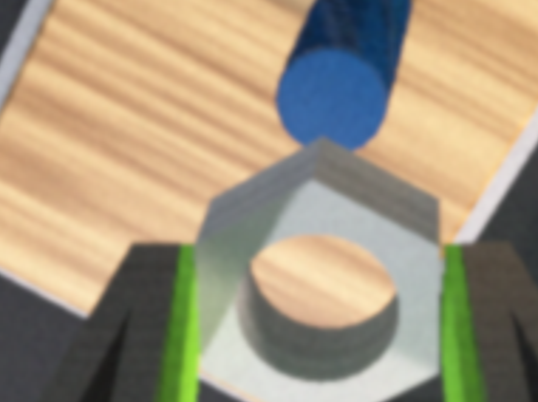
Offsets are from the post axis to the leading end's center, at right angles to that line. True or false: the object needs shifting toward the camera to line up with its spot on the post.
True

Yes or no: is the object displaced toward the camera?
No

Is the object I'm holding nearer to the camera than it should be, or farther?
It's farther than it should be.

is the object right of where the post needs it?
yes

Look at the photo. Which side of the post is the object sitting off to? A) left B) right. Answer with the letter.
B

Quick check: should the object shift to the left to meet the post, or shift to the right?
It should shift to the left.
